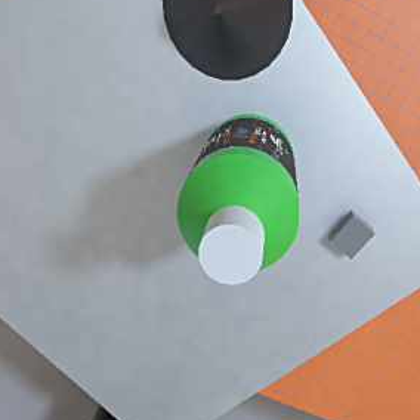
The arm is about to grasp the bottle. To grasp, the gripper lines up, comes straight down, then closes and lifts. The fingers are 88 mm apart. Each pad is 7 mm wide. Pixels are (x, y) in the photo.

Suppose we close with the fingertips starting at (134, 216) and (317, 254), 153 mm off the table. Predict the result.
It's held firmly, and lifts cleanly.
